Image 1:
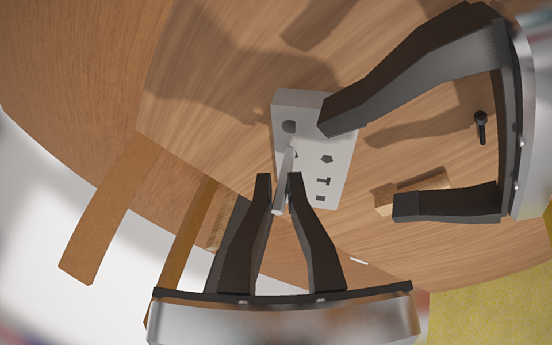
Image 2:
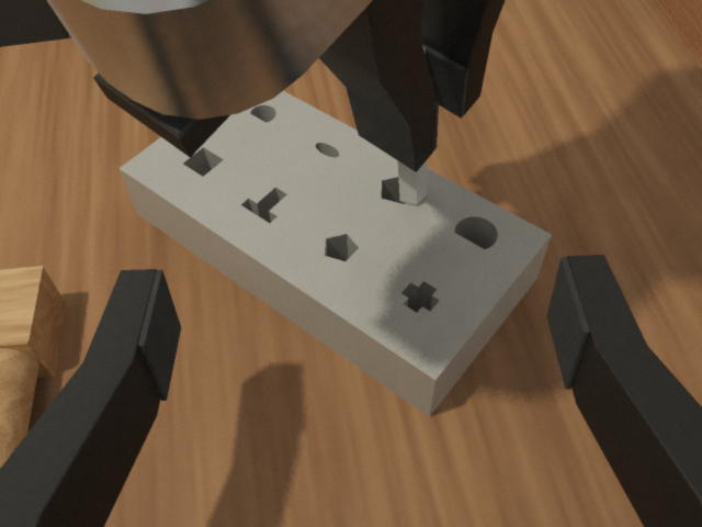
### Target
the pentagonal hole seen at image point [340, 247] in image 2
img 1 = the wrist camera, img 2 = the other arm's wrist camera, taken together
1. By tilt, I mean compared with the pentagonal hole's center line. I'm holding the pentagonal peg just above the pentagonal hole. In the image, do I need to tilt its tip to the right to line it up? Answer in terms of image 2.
No
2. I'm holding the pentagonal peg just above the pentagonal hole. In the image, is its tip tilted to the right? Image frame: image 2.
Yes
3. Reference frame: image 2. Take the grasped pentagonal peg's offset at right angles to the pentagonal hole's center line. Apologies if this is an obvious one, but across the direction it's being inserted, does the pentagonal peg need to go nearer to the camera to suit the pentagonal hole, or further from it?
nearer
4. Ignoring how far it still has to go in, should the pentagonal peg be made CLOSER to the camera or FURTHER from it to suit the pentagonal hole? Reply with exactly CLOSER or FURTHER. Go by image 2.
CLOSER
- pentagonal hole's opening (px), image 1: [326, 159]
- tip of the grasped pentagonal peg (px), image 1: [290, 150]
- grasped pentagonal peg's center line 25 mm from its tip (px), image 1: [284, 177]
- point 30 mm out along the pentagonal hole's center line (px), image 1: [322, 191]
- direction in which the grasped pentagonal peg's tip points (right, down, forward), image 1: [0.20, -0.82, 0.53]
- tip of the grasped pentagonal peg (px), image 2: [412, 195]
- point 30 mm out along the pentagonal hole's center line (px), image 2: [336, 175]
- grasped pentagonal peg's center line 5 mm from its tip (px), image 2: [411, 183]
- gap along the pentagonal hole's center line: 0.5 mm
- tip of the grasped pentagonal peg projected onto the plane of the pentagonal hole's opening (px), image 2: [412, 196]
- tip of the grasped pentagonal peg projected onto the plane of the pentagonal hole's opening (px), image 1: [290, 149]
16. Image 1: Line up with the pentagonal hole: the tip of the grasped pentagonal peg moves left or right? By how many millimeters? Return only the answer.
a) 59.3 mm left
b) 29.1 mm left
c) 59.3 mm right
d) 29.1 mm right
d
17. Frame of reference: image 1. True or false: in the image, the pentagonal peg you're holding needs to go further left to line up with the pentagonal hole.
False
